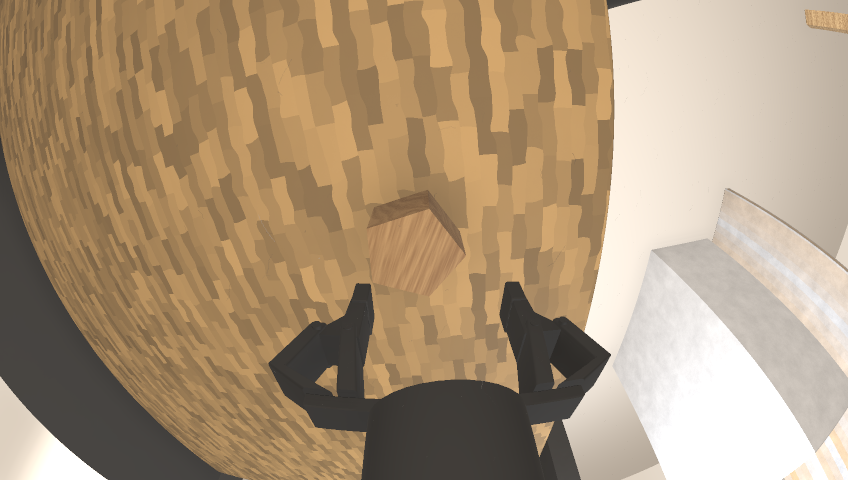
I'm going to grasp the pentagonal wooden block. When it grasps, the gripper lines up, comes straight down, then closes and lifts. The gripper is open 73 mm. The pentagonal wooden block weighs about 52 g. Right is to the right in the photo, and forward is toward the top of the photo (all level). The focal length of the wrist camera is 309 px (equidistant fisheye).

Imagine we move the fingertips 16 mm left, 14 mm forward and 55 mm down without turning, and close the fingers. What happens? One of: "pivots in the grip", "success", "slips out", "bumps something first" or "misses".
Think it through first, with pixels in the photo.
Open fingertips: [358, 234] and [464, 233]
Their height above the table: 7 mm
Way in: clear.
The fingers overlap it by 26 mm from their tips.
Width at the pads: 59 mm
Once gripped, the pads press on it head-on.
Weight: about 52 g
Center of mass: [413, 243], 3 mm horizontally from the middle of where it's gripped
The pads can hold that.
Answer: success
